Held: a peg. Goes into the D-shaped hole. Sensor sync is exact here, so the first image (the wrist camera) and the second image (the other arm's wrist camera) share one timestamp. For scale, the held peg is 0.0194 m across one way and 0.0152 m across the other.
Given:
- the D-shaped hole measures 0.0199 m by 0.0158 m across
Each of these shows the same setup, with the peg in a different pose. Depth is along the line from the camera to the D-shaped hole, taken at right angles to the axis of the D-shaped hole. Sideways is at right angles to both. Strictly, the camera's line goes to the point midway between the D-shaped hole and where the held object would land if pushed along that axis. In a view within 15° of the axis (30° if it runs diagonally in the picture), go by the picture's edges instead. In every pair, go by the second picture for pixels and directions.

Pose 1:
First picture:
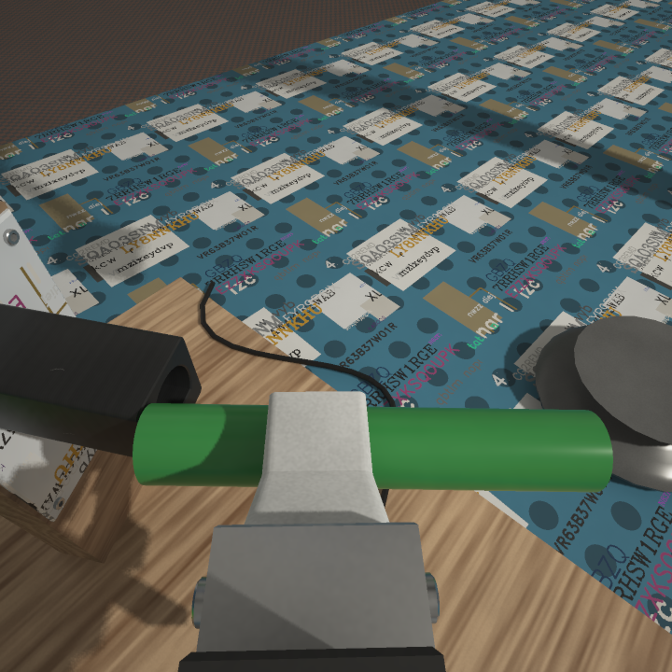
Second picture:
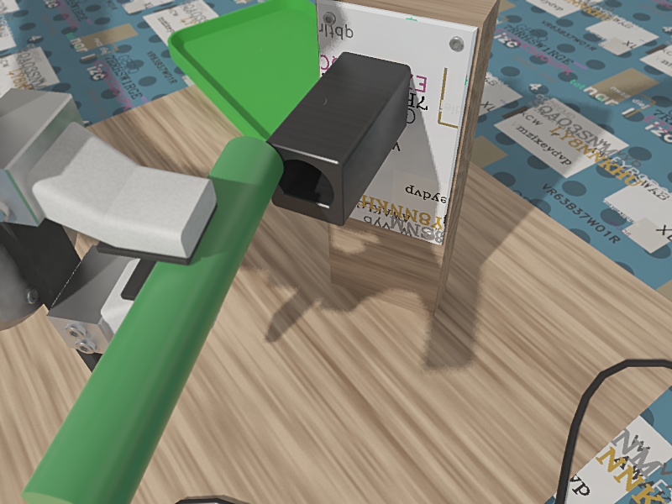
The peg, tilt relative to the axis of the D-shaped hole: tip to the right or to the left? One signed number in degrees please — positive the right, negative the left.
-9
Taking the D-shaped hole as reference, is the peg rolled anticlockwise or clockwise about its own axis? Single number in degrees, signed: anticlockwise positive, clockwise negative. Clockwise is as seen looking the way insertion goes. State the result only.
18
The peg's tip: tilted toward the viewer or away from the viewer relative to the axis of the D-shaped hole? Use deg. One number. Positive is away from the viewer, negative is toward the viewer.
7
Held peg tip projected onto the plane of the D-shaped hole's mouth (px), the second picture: (257, 156)

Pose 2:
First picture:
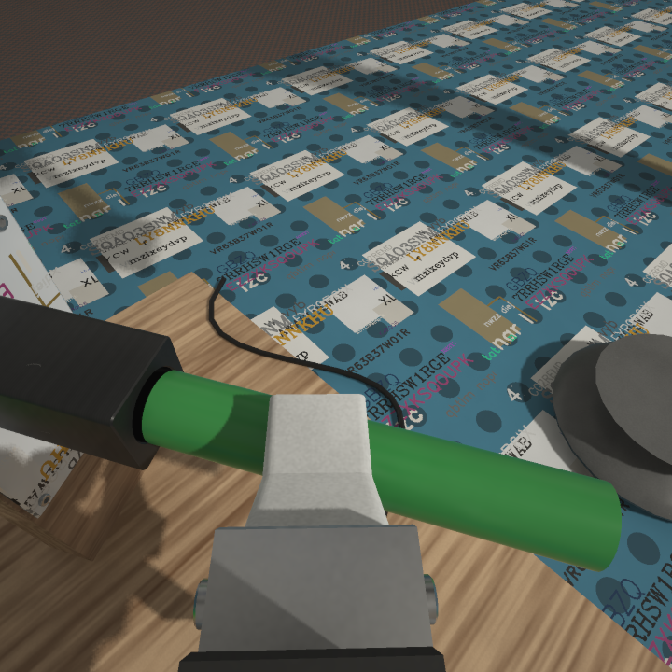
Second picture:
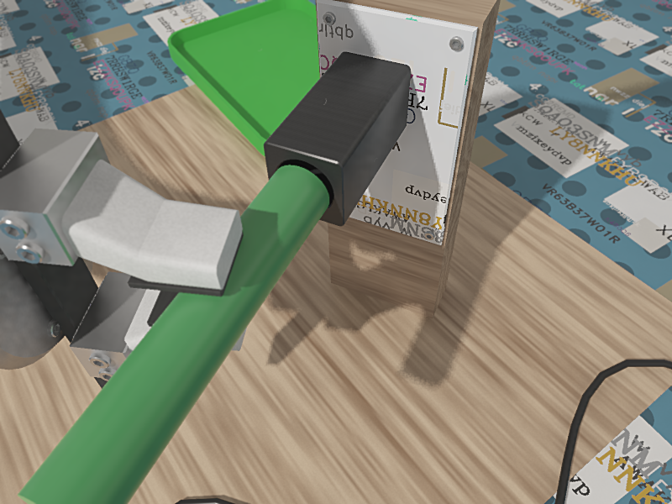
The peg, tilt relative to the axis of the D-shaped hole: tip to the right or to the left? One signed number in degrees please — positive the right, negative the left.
0
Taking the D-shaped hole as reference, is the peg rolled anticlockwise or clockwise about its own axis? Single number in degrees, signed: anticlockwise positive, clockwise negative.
0
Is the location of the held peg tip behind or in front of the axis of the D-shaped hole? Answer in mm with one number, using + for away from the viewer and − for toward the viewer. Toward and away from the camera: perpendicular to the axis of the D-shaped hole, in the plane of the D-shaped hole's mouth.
0
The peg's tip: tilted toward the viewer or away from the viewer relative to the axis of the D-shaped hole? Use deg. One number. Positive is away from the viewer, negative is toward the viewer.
0
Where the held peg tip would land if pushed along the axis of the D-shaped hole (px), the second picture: (304, 186)
